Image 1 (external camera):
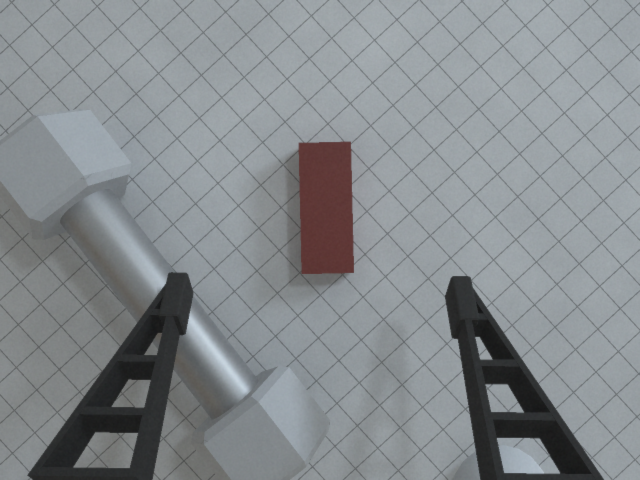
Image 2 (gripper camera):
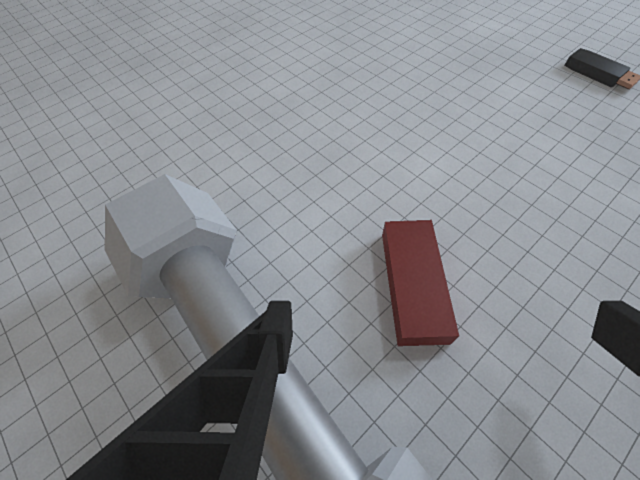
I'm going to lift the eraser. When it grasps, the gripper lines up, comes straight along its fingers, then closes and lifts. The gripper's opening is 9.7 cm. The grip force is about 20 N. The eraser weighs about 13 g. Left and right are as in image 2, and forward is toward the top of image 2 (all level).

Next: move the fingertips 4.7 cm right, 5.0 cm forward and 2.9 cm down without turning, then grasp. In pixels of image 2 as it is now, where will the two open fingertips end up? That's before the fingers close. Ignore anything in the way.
(401, 236) and (611, 234)

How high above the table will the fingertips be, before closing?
1.1 cm

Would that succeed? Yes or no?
No

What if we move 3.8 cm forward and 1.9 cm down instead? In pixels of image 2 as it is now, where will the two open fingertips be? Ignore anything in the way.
(300, 250) and (528, 248)
